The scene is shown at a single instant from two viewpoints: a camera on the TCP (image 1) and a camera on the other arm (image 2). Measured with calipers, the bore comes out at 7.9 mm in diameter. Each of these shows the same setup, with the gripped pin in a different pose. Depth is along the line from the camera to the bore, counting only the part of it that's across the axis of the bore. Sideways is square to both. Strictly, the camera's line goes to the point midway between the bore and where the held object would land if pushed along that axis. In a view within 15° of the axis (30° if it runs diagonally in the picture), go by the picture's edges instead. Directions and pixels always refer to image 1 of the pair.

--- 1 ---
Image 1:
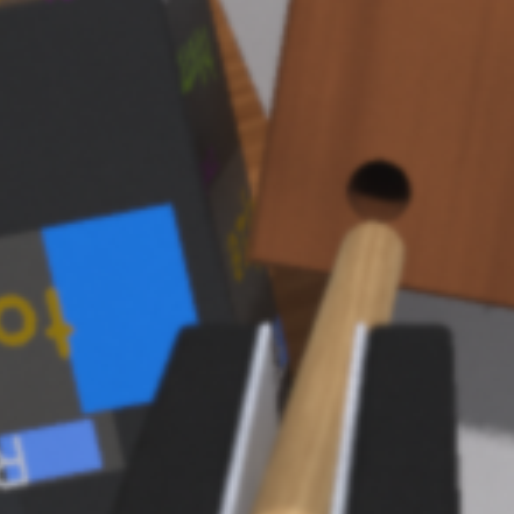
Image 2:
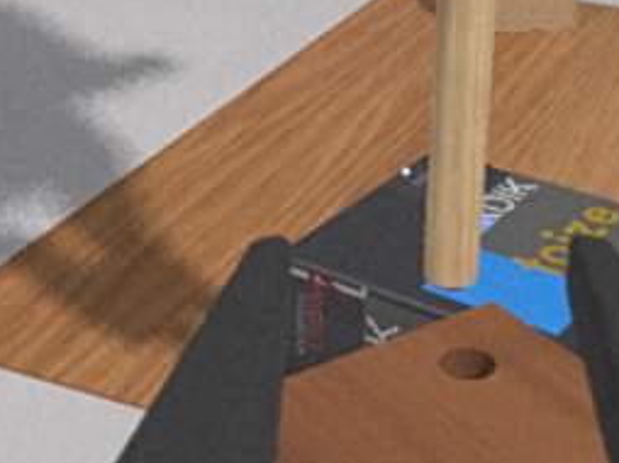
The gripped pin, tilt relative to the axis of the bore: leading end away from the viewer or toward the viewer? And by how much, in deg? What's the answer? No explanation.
0.0 degrees
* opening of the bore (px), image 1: (379, 191)
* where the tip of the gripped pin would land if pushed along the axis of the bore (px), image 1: (381, 221)
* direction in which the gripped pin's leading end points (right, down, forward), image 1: [0.03, -0.08, 1.00]

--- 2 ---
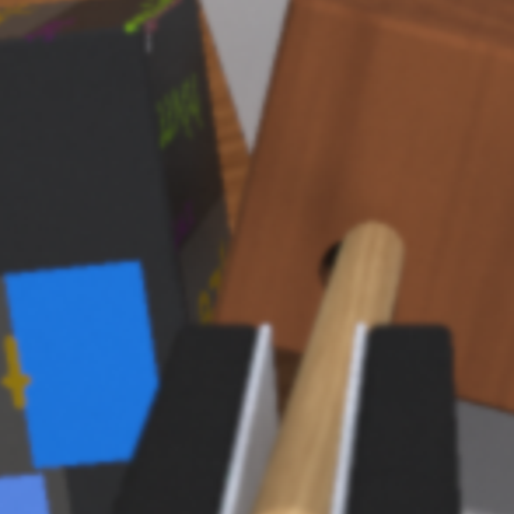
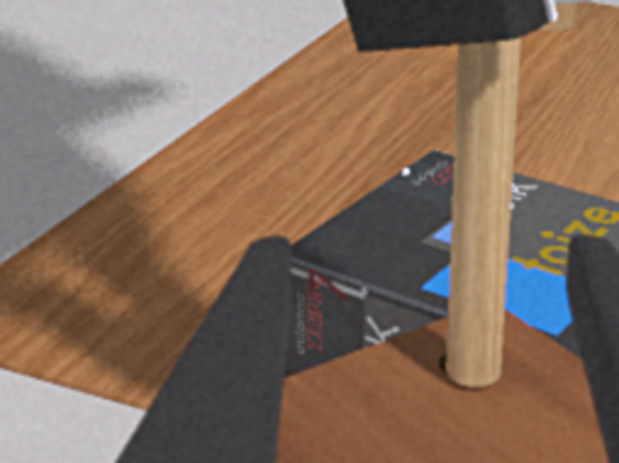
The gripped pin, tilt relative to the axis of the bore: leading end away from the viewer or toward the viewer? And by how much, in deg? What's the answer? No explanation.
1.6 degrees away
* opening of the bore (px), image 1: (352, 272)
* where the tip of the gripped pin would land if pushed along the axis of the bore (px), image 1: (373, 249)
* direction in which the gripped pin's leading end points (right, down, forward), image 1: [0.03, -0.08, 1.00]

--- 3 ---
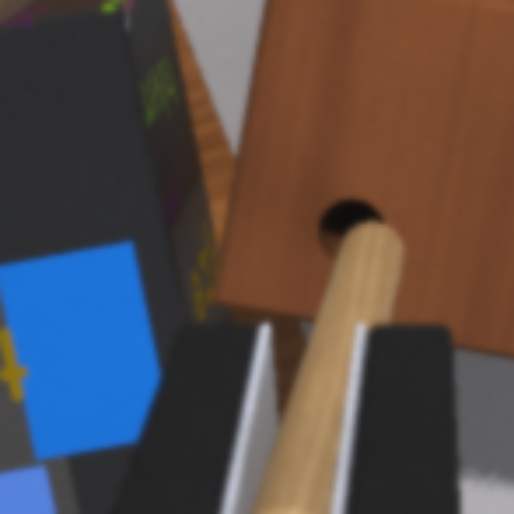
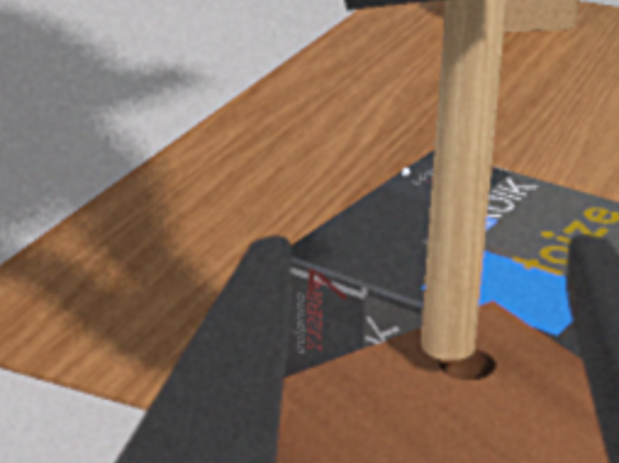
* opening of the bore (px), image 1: (351, 231)
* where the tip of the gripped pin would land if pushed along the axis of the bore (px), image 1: (374, 244)
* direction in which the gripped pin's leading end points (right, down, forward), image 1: [0.03, -0.08, 1.00]

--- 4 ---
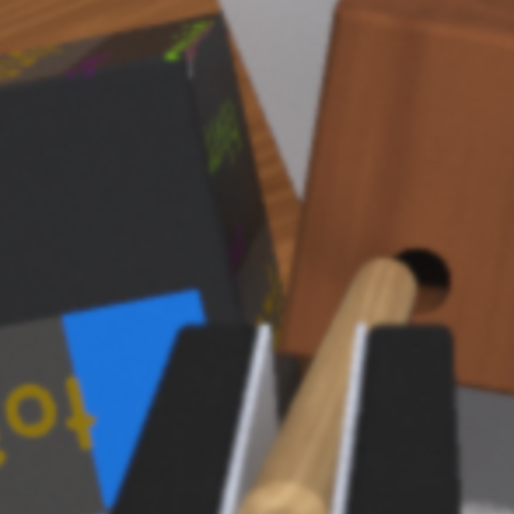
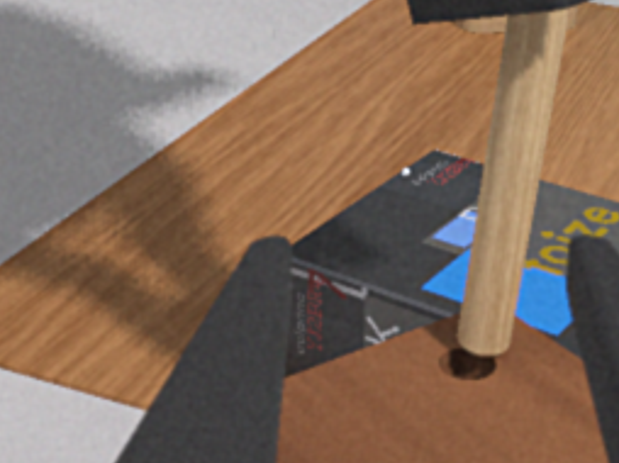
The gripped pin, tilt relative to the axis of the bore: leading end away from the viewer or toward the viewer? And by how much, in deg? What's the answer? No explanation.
4.4 degrees away
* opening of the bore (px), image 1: (417, 280)
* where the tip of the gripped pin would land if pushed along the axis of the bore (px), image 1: (385, 285)
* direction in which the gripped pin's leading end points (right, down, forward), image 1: [0.05, 0.01, 1.00]

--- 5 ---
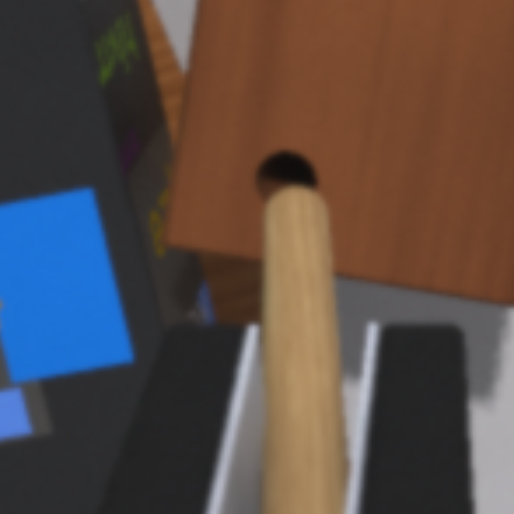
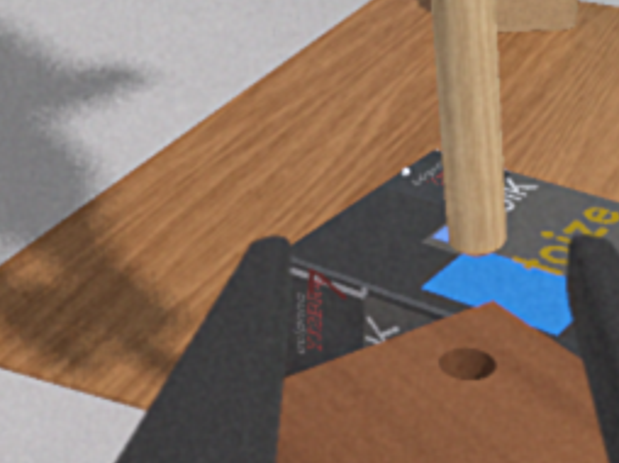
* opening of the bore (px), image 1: (286, 180)
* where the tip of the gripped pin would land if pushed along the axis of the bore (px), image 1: (317, 153)
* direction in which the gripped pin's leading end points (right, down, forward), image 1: [-0.11, -0.16, 0.98]
